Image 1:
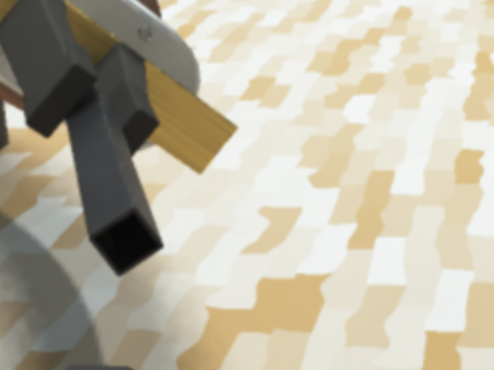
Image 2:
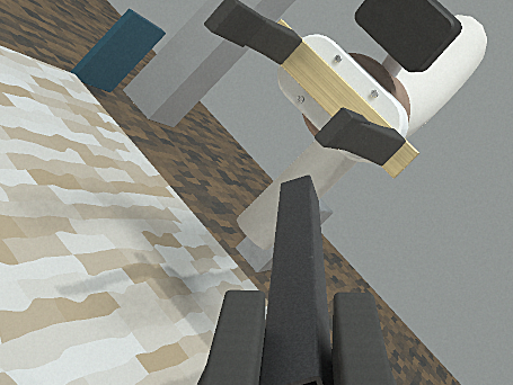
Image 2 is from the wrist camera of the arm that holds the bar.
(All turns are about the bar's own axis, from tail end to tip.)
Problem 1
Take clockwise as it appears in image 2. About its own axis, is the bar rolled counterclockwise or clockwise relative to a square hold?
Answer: Counterclockwise
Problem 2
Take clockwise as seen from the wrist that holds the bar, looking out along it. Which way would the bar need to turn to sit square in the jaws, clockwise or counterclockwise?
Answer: Clockwise
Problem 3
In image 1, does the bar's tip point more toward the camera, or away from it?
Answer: Toward
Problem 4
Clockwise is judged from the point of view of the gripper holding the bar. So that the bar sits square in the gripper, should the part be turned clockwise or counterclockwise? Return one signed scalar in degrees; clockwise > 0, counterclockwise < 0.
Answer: 19
